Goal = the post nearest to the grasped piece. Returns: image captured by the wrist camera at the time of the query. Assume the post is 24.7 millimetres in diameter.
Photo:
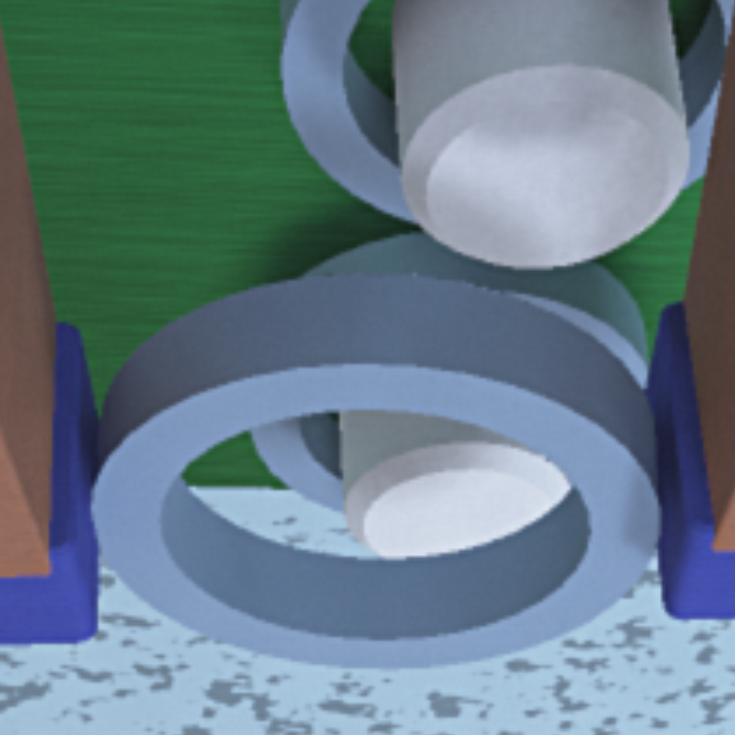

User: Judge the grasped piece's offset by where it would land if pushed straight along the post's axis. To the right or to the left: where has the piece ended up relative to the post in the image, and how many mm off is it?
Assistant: To the left, 15.7 mm
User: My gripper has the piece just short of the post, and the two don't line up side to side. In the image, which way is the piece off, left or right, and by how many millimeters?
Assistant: Left, 15.7 mm
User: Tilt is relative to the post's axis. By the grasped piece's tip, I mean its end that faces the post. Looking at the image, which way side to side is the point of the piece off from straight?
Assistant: Right
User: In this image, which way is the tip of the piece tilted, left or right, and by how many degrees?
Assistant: Right, 4 degrees
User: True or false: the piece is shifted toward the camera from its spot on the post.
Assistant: False
